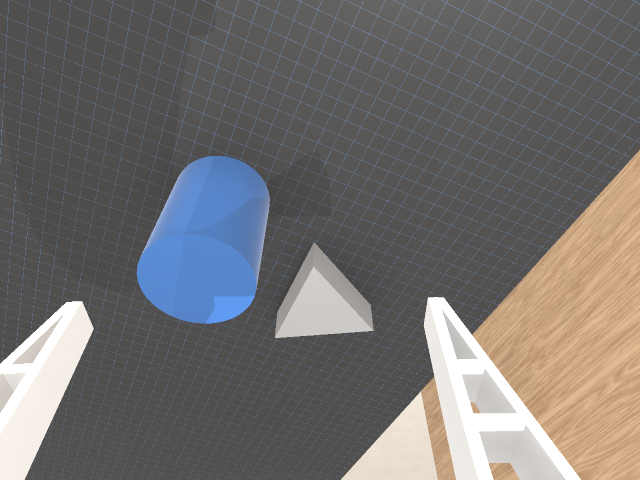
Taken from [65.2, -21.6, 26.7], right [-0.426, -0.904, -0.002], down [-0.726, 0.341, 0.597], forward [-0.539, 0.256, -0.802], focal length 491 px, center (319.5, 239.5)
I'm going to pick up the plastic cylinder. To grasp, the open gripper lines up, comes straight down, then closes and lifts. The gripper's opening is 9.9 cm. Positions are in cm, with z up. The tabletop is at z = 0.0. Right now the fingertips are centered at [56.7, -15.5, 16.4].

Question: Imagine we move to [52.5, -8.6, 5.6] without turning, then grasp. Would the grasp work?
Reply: Yes.

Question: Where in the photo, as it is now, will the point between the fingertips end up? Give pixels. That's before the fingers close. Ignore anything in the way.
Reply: [206, 259]

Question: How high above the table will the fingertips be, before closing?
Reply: 5.6 cm

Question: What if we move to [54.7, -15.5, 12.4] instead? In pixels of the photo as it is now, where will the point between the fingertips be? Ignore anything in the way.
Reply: [293, 272]

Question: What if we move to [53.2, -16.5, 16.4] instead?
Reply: [335, 372]

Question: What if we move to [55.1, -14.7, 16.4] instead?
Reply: [257, 353]

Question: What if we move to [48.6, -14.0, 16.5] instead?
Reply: [325, 460]
